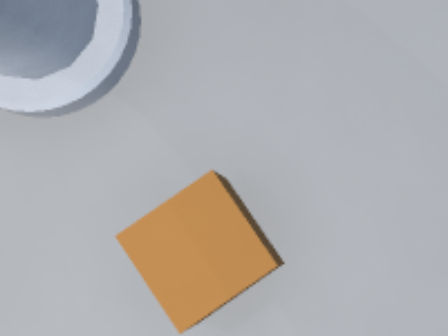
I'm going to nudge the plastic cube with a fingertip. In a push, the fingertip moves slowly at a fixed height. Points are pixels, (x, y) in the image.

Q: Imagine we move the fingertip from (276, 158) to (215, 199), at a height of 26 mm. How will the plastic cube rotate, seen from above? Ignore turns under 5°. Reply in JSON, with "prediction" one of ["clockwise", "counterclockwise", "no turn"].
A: {"prediction": "counterclockwise"}
